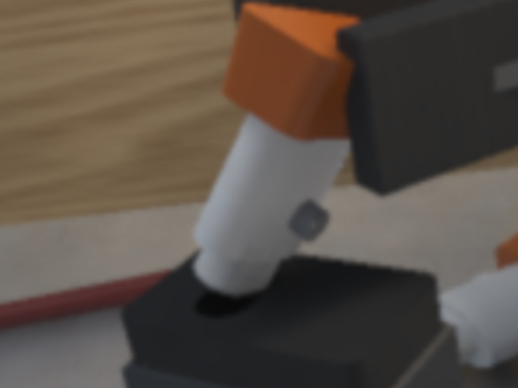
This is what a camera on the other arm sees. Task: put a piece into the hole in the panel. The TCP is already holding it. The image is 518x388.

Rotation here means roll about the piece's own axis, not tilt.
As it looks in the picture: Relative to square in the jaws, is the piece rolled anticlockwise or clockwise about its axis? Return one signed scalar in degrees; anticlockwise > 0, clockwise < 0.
31.1
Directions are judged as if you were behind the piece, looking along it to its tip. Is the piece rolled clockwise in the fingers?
no
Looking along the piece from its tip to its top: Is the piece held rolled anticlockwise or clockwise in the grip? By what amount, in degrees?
clockwise, 31.1°
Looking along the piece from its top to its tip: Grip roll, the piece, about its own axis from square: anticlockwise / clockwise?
anticlockwise
